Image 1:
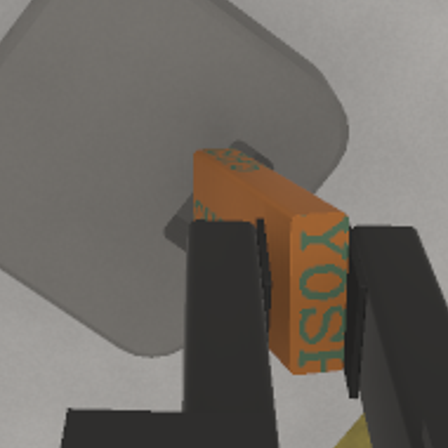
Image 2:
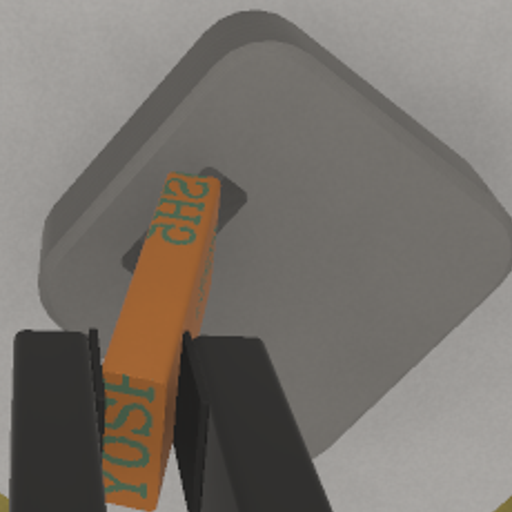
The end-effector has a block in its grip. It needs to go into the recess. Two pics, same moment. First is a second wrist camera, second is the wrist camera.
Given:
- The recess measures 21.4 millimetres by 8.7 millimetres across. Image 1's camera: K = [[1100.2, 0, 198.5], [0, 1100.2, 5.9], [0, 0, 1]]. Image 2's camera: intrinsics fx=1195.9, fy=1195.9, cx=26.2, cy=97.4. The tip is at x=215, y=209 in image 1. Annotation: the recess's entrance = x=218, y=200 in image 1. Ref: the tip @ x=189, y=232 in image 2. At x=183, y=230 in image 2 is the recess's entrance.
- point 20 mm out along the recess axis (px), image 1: x=227, y=250
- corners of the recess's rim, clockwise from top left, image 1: x=237, y=136, x=277, y=166, x=200, y=261, x=159, y=233
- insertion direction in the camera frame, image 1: [-0.05, -0.21, 0.98]
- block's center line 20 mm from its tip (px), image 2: x=165, y=313
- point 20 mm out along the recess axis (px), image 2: x=194, y=294
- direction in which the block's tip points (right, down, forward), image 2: [0.27, -0.45, 0.85]
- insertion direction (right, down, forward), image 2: [0.05, -0.34, 0.94]
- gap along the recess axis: 2.4 mm
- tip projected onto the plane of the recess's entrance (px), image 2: x=188, y=225
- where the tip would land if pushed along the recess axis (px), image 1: x=214, y=204
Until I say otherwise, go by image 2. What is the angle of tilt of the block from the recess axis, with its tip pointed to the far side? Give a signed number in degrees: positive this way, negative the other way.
-6
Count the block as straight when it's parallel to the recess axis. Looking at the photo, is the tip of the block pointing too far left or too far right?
It's pointing too far right.
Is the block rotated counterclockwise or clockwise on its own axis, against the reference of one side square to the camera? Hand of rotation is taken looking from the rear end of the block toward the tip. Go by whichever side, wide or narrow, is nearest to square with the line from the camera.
counterclockwise
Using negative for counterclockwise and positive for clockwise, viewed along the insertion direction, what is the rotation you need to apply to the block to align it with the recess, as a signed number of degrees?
+36°
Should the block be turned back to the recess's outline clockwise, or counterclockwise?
clockwise
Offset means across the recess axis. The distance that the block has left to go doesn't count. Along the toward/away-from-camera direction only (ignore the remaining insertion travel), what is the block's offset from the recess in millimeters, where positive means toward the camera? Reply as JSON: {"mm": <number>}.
{"mm": 0.6}
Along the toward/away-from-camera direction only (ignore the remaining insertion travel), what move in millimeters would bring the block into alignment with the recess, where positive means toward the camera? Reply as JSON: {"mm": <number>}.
{"mm": -0.6}
